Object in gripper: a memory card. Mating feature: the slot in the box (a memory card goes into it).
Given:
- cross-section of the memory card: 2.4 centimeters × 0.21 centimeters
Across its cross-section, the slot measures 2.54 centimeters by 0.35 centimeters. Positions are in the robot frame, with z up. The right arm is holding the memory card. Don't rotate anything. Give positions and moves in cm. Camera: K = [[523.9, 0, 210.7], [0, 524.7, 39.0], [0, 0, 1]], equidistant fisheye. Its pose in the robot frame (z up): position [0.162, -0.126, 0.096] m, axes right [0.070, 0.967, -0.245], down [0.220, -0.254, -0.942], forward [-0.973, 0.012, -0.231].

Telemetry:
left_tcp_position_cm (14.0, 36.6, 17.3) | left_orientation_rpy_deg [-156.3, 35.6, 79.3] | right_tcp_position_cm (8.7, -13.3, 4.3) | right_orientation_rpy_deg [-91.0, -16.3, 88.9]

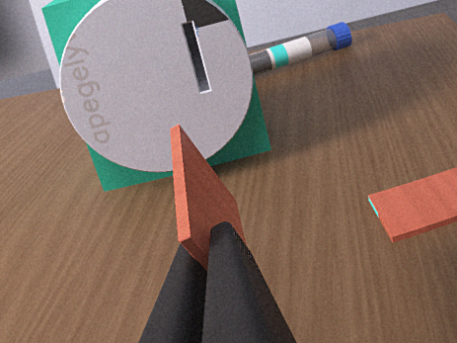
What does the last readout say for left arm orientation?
[-156.3, 35.6, 79.3]
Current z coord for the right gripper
4.3 cm
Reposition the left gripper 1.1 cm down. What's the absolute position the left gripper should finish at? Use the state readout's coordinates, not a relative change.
(14.0, 36.6, 16.2)
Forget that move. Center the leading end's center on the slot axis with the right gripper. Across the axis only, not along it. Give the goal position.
(8.7, -13.1, 4.5)
